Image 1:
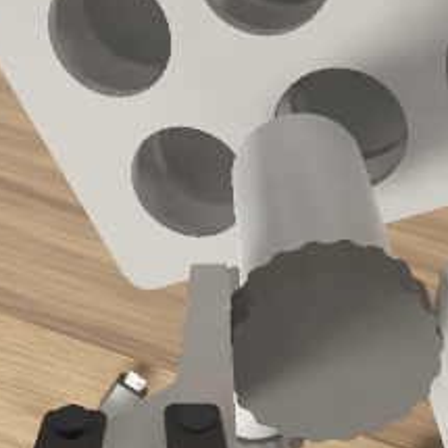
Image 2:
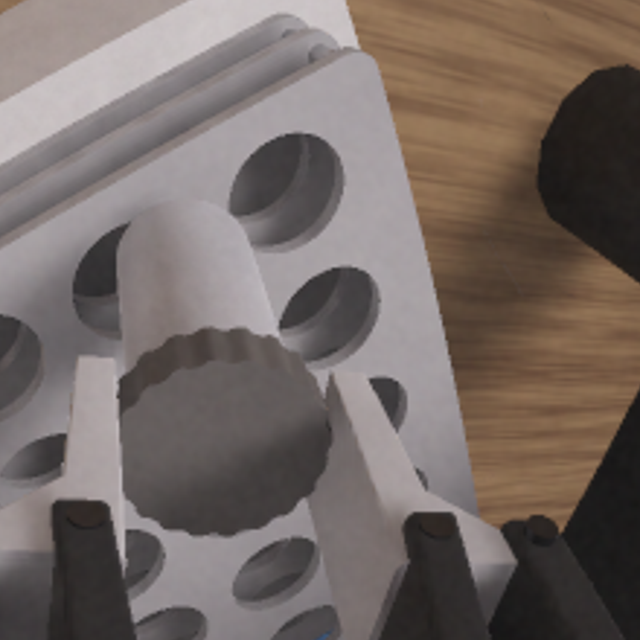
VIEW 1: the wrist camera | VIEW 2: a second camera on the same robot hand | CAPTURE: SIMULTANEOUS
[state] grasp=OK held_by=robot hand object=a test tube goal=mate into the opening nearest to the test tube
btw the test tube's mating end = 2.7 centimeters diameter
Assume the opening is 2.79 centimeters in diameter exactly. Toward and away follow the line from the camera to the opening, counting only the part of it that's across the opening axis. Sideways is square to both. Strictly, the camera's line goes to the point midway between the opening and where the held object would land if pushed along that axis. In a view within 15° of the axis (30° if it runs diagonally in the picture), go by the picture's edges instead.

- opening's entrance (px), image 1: (339, 132)
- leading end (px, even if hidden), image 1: (297, 171)
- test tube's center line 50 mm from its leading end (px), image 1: (324, 314)
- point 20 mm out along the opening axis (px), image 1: (318, 177)
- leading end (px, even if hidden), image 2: (183, 258)
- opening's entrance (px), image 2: (136, 281)
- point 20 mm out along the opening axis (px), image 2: (175, 331)
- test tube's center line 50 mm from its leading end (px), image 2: (212, 404)
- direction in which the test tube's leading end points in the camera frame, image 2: [0.00, -0.56, 0.83]
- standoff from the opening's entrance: 5.3 mm
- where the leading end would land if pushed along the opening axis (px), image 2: (172, 246)
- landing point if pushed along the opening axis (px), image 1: (302, 159)
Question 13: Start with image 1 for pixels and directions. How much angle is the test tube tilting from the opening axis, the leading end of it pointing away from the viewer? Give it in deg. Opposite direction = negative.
7
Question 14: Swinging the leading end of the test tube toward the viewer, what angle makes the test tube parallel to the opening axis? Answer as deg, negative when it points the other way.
7
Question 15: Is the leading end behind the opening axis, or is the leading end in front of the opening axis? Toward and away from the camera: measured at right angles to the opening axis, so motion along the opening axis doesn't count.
behind
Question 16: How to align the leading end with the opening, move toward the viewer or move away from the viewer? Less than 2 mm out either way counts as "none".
toward
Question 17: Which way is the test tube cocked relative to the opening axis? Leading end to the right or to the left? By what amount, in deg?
left, 17°
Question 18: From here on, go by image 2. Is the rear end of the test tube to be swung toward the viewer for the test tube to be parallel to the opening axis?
no
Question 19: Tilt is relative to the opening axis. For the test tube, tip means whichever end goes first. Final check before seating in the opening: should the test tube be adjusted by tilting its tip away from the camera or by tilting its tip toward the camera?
It should be adjusted by tilting its tip 12° toward the camera.
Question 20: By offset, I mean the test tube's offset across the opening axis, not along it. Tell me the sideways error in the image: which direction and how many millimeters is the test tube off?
Right, 10.3 mm
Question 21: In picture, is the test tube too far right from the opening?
Yes
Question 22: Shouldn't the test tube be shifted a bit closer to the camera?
No
